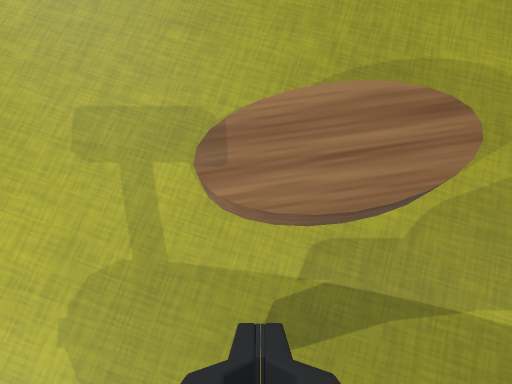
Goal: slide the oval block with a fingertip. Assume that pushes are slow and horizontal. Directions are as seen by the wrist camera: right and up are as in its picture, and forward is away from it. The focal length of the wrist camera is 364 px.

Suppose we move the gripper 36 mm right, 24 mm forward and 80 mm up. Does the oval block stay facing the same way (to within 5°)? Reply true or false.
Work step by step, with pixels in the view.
The push goes from [260, 341] to [336, 152].
In the view, it goes mostly up.
The center of mass is at [334, 154]. Projected to the push's height, it's at [332, 158].
The push's line passes through the center of mass.
Pushing up, through the center of mass, slides it with almost no turn.
Answer: true
